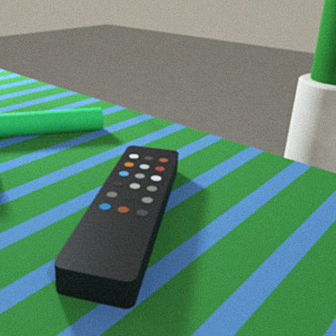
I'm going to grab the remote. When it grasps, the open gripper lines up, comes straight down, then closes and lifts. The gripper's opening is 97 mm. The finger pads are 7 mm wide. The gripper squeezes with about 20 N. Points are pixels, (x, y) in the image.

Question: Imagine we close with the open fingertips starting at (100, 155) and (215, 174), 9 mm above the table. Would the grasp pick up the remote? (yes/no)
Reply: yes
